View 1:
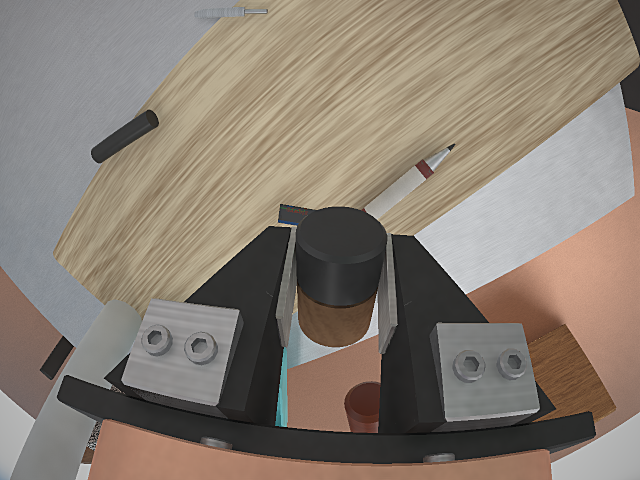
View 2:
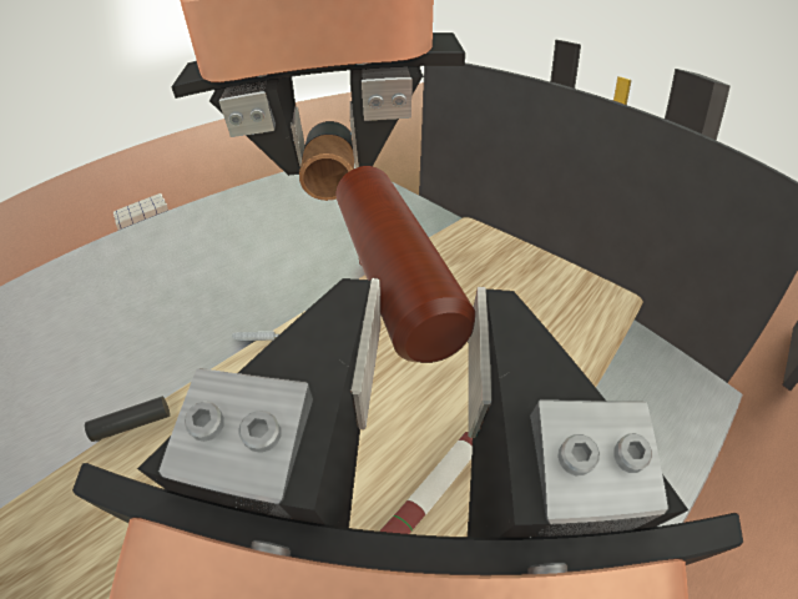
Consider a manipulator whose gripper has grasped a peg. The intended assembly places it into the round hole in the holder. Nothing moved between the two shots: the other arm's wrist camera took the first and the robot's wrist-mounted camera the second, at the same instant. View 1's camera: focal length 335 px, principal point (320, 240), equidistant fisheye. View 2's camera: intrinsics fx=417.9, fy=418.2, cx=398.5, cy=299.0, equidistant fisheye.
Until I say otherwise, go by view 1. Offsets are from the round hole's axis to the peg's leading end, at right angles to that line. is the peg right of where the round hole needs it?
yes
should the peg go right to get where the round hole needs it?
no
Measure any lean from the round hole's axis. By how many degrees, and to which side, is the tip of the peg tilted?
12° to the left
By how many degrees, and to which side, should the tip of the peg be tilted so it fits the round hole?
12° to the right
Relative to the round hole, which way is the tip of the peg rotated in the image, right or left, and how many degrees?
Left, 12 degrees
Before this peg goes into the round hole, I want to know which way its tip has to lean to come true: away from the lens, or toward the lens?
Toward the lens
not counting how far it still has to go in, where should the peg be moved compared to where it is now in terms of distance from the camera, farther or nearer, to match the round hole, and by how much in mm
farther, 10 mm
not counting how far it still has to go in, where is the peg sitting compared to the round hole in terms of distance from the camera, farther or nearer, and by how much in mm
nearer, 10 mm
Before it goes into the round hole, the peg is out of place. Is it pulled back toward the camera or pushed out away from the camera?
Pulled back
